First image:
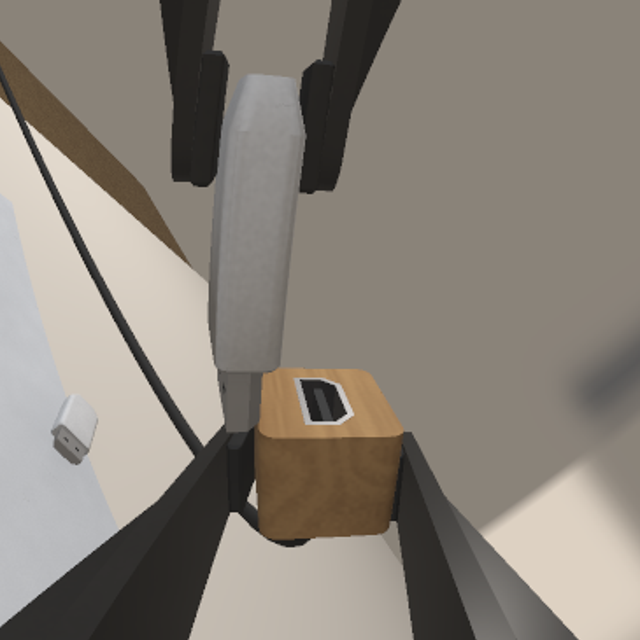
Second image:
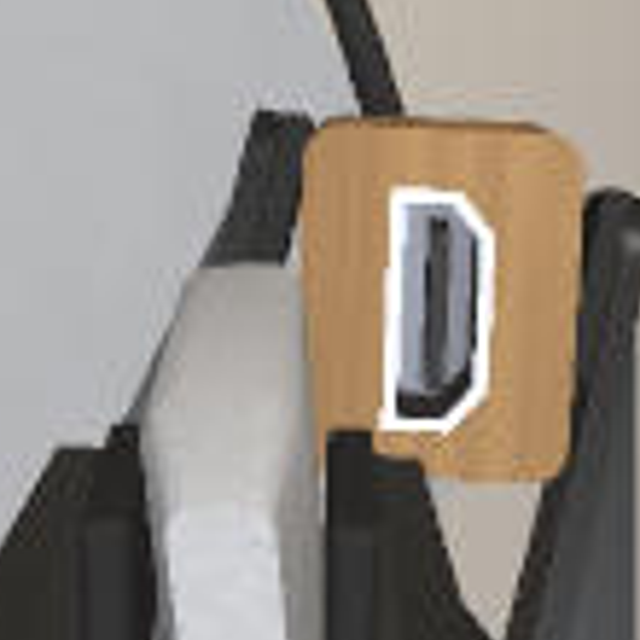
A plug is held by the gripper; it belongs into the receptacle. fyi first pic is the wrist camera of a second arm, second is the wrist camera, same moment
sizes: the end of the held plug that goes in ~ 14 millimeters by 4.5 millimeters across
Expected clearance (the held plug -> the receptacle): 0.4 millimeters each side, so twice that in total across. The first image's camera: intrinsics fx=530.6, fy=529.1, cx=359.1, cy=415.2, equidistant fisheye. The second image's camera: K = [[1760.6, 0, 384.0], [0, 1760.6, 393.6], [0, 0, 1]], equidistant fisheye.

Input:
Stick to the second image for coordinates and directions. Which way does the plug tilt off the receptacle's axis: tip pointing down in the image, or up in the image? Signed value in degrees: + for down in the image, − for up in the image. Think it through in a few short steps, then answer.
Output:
Tip at (256, 360)
30 mm back along its center line: (239, 528)
If it were straight, that would be at (219, 468)
The difference has a component of 60.3 px down in the image
At about 18.78 px/mm, that's 60.3 / 18.78 = 3.2 mm
Its rear end leans asin(3.2 / 30) = 6° that way, so its tip points up in the image
=> -6
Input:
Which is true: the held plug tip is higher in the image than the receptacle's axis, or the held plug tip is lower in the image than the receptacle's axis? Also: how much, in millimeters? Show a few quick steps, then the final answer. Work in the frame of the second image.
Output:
Tip at (256, 360), receptacle at (438, 312)
Gap along the axis ≈ 0.9 mm
Pushed straight in, it lands at (257, 358)
Its miss has a component of 45.7 px down in the image
Scale that way ≈ 14.48 px/mm
Offset = 45.7 / 14.48 = 3.2 mm
=> lower, 3.2 mm
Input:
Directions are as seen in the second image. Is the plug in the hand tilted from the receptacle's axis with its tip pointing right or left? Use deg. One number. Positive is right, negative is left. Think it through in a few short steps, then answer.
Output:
Tip at (256, 360)
30 mm back along its center line: (239, 528)
If it were straight, that would be at (219, 468)
The difference has a component of 18.2 px right
At about 19.36 px/mm, that's 18.2 / 19.36 = 0.9 mm
Its rear end leans asin(0.9 / 30) = 2° that way, so its tip points left
=> -2
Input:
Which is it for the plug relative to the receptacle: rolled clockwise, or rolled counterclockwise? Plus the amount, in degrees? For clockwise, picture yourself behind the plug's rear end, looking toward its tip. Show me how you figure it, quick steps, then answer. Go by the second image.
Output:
Across its tip, its midline runs from (223, 363) to (289, 358)
Matched to the receptacle, that would run from (223, 359) to (289, 361)
So it's rolled about 7° counterclockwise
=> counterclockwise, 7°
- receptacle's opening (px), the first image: (323, 399)
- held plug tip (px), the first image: (237, 404)
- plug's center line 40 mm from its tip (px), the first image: (263, 91)
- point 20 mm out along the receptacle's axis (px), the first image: (333, 261)
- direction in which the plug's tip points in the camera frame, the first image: [-0.15, 0.85, 0.51]
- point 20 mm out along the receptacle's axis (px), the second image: (452, 367)
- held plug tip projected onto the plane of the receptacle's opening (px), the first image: (237, 410)
